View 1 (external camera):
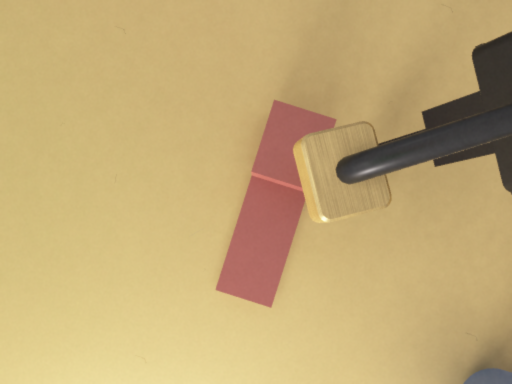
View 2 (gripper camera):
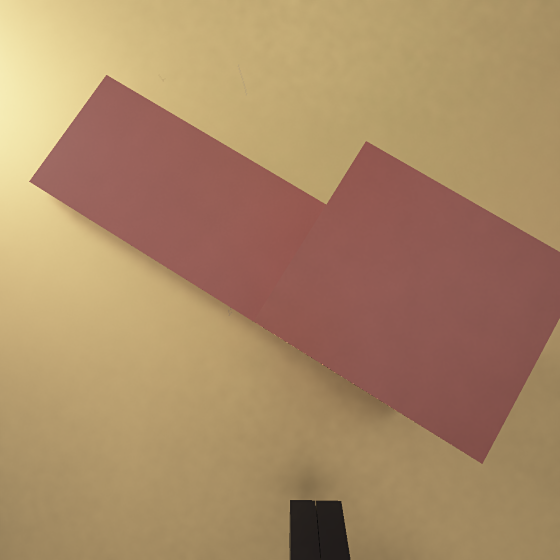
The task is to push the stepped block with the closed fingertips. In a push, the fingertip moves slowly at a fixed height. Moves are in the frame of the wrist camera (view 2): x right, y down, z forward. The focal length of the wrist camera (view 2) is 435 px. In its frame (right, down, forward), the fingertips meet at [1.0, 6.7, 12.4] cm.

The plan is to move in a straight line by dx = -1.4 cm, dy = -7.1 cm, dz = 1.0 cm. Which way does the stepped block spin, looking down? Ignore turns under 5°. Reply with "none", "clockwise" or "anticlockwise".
clockwise

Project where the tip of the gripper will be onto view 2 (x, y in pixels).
[265, 267]

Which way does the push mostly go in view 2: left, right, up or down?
up

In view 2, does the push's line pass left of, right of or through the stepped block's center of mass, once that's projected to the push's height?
Left of it
